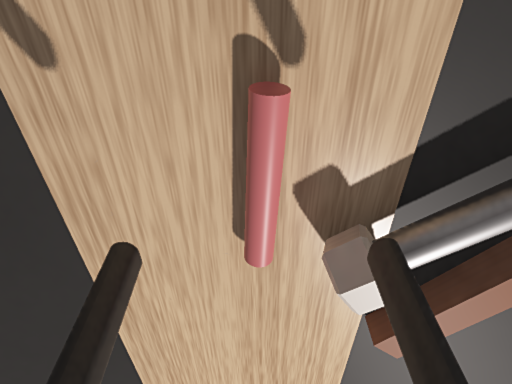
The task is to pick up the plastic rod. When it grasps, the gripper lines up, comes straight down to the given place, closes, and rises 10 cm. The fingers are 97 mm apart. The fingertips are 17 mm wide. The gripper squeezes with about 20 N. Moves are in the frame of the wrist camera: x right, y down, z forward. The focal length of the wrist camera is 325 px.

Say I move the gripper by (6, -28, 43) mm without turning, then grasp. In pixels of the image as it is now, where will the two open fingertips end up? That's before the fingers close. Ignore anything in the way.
(178, 188) and (350, 185)

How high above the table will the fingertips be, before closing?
9 mm

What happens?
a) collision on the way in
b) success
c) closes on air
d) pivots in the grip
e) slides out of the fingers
b
